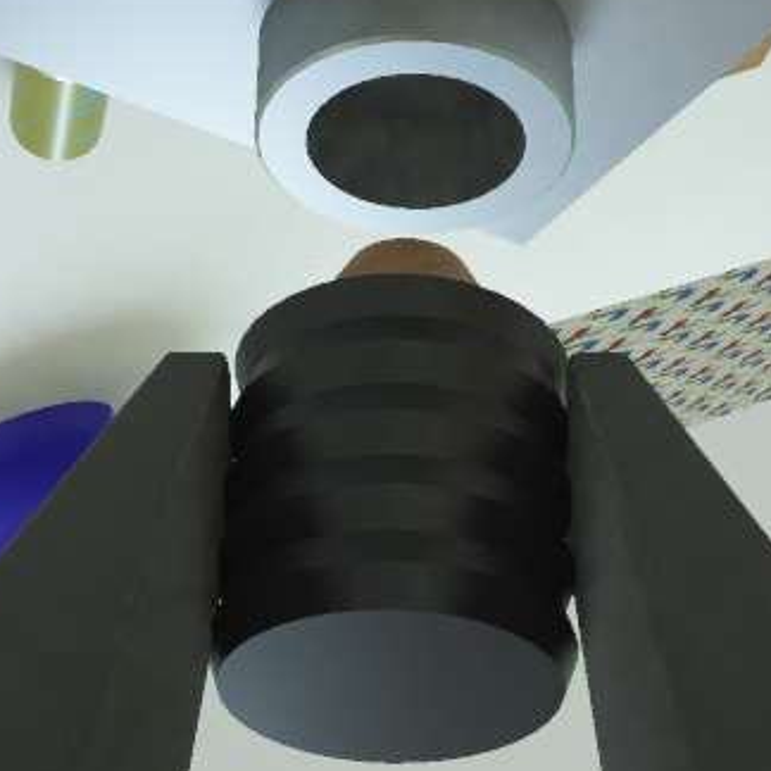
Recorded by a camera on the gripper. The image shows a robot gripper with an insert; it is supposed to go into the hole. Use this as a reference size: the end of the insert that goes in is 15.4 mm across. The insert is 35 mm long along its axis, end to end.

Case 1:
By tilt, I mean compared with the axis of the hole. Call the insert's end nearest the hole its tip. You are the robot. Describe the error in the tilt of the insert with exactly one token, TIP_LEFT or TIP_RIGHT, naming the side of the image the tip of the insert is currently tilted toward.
TIP_RIGHT
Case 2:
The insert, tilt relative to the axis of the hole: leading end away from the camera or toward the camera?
Away
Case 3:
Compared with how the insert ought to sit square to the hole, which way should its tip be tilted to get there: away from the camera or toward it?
Toward it
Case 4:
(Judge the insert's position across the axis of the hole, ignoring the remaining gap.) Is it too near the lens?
No
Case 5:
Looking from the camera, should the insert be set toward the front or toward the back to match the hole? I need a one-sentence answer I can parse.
It should be set toward the front.
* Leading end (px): (407,277)
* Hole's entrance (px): (416,144)
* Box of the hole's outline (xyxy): [306, 73, 525, 208]
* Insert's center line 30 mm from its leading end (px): (394,625)
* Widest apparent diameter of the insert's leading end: 122 px
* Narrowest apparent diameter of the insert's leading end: 76 px
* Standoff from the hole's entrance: 12 mm
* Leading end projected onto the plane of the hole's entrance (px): (407,151)
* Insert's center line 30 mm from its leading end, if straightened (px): (406,643)
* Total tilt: 5°
